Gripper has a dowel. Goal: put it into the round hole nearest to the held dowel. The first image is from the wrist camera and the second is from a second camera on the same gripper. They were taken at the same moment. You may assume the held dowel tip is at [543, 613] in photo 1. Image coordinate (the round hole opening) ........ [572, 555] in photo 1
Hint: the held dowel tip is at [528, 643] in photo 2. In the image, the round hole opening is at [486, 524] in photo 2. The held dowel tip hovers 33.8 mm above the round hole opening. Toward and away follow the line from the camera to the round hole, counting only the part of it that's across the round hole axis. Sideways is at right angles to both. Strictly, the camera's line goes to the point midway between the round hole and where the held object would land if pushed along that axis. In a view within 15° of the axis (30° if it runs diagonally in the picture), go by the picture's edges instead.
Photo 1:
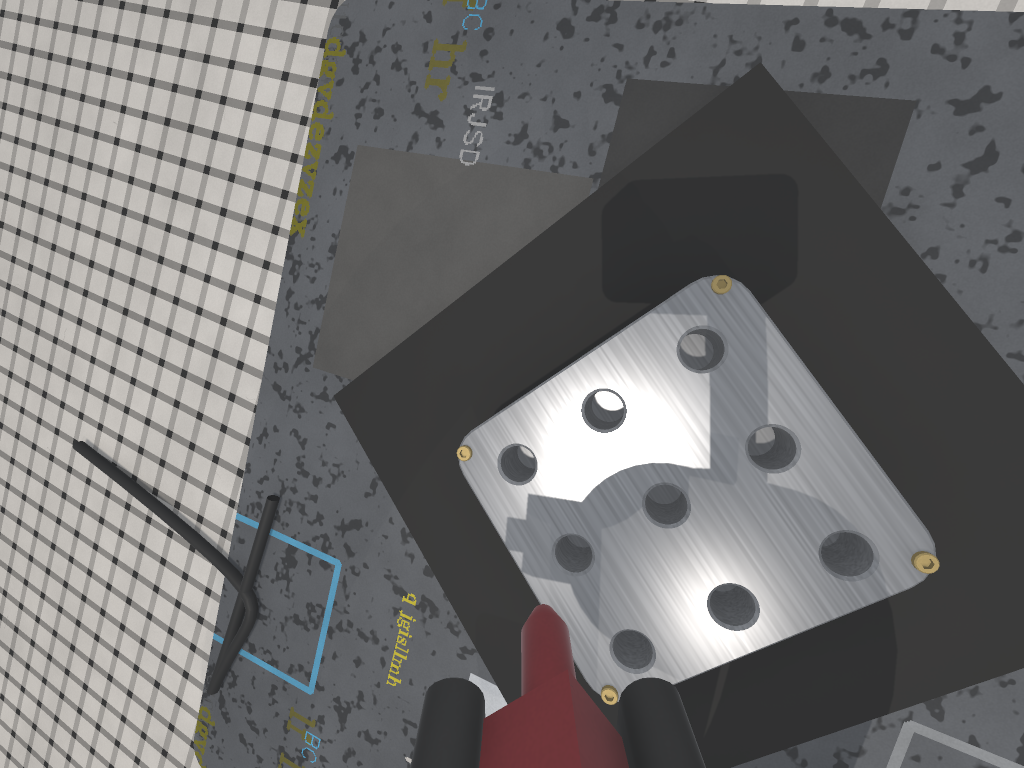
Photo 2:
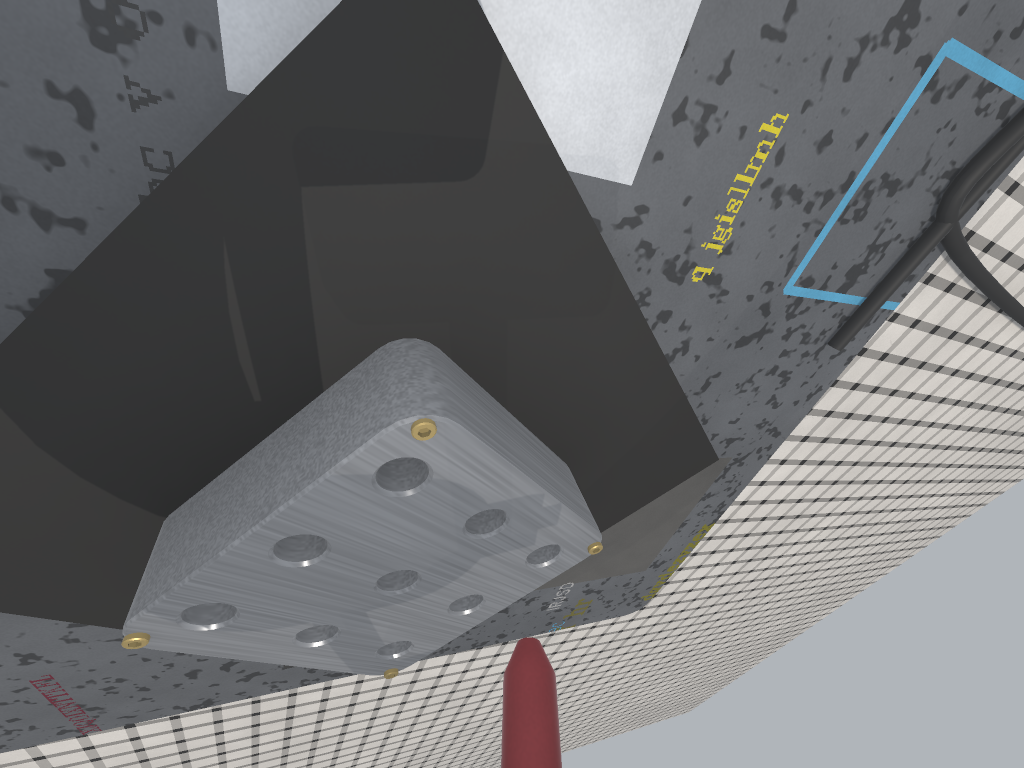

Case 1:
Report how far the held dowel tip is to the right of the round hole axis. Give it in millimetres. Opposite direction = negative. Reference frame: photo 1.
-2
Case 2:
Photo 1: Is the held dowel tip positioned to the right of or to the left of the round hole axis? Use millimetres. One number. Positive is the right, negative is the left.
-2
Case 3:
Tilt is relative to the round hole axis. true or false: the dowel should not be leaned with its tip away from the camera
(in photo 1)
false
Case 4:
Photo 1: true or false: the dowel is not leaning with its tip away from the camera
true
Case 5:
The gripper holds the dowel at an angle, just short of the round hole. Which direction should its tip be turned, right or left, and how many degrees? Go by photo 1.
Right, 18.4 degrees
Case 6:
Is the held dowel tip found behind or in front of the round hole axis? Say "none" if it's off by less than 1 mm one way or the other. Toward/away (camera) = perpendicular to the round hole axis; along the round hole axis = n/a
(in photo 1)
behind
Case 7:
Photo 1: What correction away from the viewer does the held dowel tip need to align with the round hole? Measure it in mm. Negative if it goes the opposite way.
-2
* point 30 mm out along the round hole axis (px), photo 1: [554, 603]
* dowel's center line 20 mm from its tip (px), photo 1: [549, 682]
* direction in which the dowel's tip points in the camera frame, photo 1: [0.00, -0.19, 0.98]
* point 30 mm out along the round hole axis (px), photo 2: [515, 631]
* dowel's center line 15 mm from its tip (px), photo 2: [530, 720]
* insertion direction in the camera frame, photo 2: [-0.28, -0.61, 0.74]
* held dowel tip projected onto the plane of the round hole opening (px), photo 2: [493, 520]
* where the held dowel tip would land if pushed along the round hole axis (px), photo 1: [566, 557]
